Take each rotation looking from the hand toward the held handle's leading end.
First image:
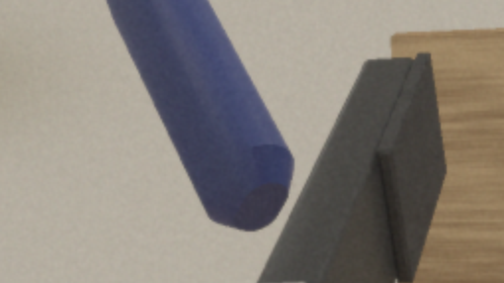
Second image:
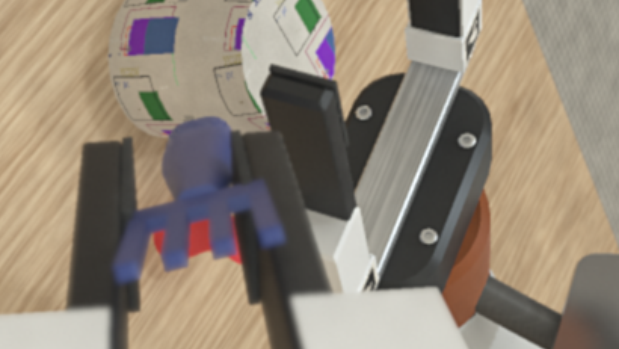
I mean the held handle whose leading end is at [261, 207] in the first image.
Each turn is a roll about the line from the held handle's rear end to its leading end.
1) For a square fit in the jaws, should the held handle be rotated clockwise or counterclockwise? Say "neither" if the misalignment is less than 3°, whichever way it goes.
Clockwise
